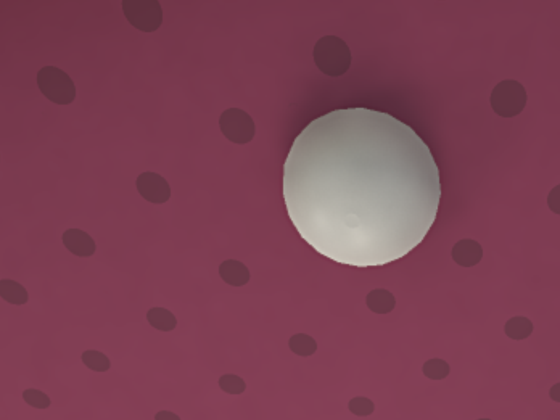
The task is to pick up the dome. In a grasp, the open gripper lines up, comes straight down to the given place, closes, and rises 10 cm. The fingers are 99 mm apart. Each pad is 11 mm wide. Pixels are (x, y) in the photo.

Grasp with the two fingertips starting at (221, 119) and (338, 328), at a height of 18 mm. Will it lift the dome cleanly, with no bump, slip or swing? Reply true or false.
false
